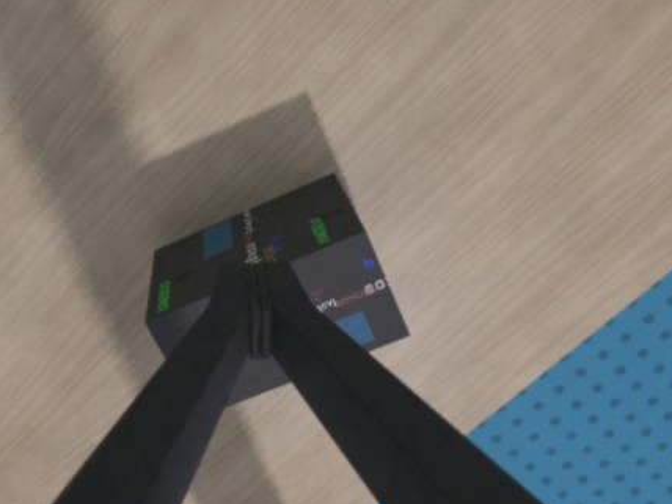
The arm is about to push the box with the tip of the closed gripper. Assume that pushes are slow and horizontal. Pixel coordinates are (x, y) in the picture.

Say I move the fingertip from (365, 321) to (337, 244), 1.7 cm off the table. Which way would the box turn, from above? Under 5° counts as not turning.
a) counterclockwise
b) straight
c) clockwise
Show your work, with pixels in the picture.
In the picture, it goes mostly up.
The center of mass is at (270, 288). Projected to the push's height, it's at (266, 269).
The push's line passes right of the center of mass.
Pushing up, right of the center of mass, turns it counterclockwise.
Answer: a
